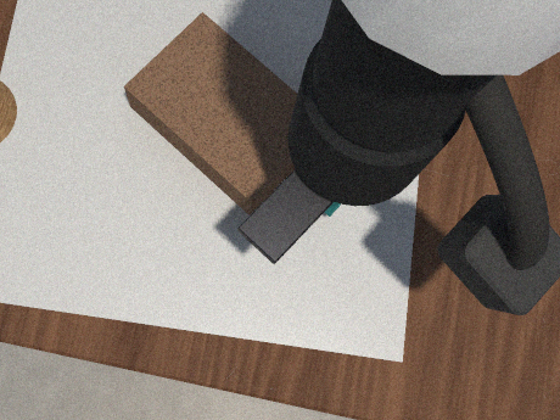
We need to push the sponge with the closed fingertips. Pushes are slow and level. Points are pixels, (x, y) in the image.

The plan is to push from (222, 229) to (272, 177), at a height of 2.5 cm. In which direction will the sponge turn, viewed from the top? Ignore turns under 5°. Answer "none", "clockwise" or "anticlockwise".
anticlockwise
